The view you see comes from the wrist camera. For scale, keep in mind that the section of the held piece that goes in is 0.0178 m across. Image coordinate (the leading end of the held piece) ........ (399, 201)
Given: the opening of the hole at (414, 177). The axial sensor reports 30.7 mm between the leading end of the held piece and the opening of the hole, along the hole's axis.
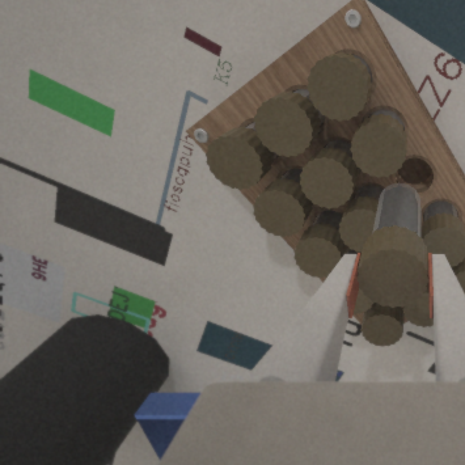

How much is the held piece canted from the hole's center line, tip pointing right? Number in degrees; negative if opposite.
0
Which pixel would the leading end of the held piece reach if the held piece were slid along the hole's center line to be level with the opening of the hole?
(402, 177)
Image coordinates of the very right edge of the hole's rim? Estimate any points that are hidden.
(433, 178)
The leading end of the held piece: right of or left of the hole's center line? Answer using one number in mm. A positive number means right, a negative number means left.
-6.0
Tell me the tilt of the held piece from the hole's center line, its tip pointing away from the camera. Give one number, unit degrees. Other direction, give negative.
-2
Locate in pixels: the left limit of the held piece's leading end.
(381, 200)
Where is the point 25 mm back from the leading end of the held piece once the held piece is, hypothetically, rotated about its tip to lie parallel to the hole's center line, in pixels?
(397, 228)
